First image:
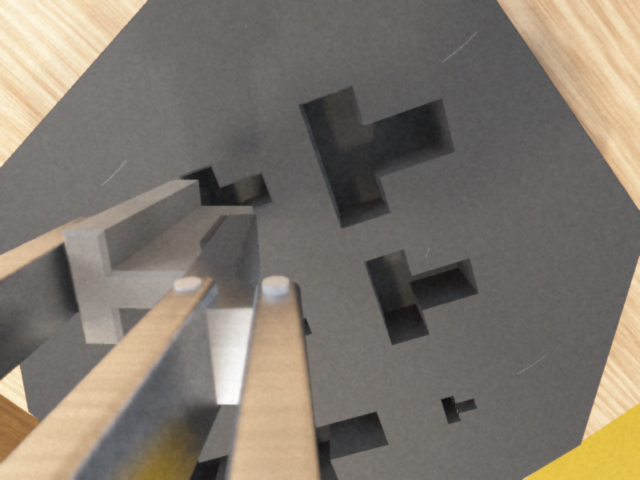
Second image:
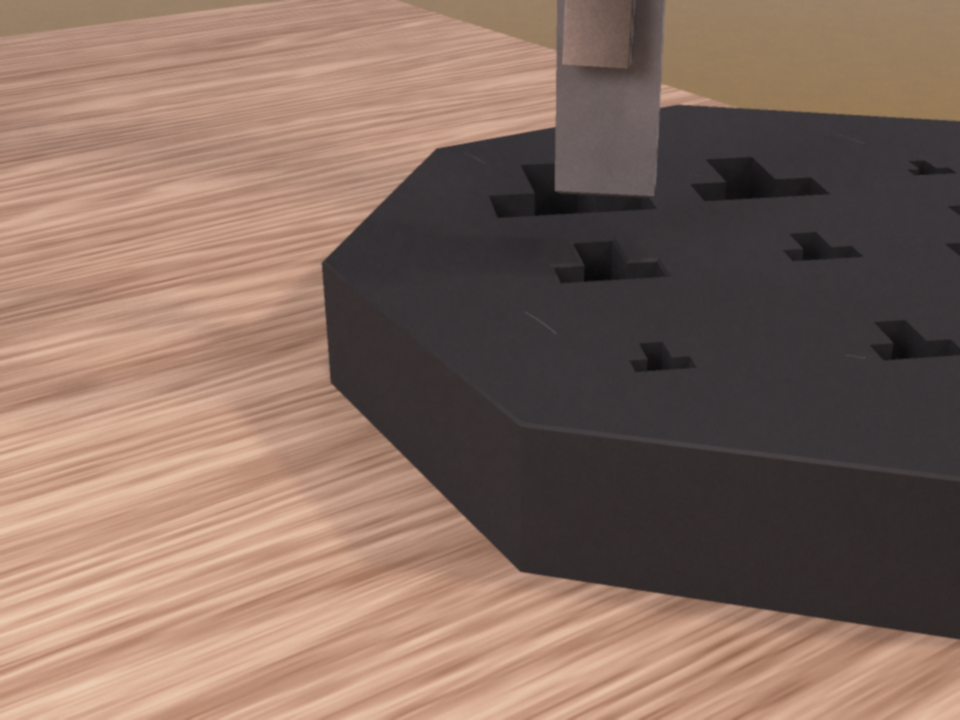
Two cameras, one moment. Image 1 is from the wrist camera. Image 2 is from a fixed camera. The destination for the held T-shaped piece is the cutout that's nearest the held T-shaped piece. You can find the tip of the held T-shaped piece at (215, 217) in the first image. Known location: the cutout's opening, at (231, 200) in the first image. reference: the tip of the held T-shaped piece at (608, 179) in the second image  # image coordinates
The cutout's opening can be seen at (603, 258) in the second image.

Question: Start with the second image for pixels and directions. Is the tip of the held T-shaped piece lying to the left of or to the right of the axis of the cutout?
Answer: Right

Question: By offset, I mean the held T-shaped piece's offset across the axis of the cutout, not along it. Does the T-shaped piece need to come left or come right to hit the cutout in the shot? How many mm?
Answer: Left, 1 mm
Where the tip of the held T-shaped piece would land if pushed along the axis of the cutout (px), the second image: (605, 259)
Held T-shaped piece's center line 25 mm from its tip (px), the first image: (194, 236)
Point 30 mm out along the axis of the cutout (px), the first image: (215, 216)
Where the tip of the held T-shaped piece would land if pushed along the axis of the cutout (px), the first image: (230, 202)
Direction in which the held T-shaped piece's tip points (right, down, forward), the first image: [0.06, -0.31, 0.95]
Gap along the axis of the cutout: 28 mm

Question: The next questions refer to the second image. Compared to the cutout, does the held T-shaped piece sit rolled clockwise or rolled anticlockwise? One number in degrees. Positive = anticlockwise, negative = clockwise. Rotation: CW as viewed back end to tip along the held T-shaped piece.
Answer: -18

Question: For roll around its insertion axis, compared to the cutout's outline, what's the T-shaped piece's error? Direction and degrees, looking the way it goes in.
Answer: Clockwise 18°

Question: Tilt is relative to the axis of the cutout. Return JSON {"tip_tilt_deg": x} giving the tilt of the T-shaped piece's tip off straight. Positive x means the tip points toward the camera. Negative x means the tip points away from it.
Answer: {"tip_tilt_deg": -2}

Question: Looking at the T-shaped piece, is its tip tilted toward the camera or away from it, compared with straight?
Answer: away
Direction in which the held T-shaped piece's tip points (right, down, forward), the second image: [0.02, 0.87, 0.49]
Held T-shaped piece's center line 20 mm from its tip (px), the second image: (610, 119)
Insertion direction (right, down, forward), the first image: [0.01, -0.31, 0.95]
